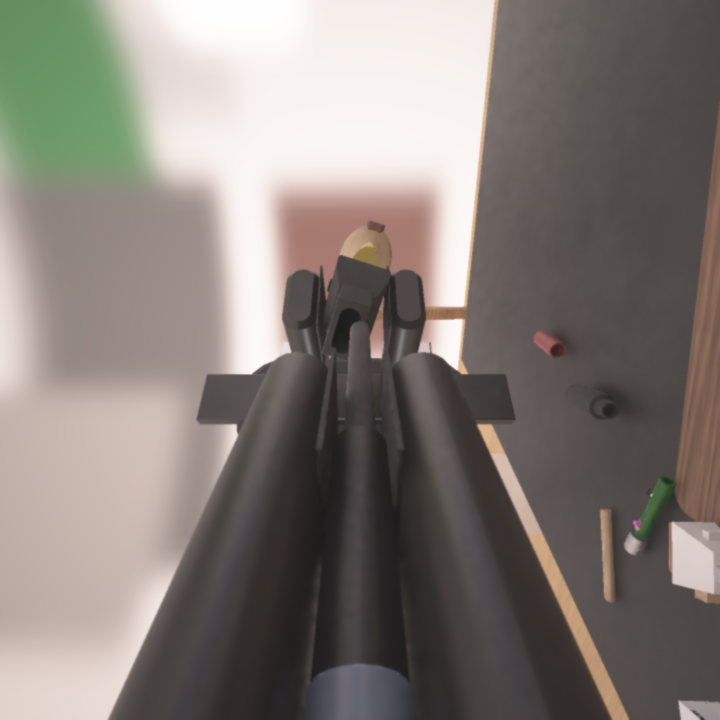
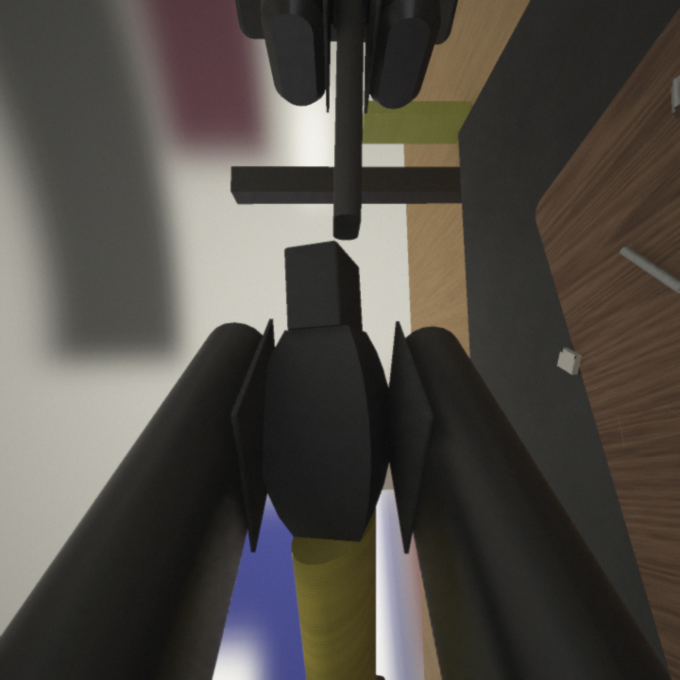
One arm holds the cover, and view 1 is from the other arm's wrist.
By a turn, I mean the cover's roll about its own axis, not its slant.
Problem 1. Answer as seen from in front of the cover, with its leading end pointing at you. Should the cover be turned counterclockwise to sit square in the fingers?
Yes

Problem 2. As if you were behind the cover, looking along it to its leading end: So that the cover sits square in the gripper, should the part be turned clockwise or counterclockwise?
Clockwise

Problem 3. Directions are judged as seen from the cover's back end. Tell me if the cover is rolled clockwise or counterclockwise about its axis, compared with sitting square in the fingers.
Counterclockwise
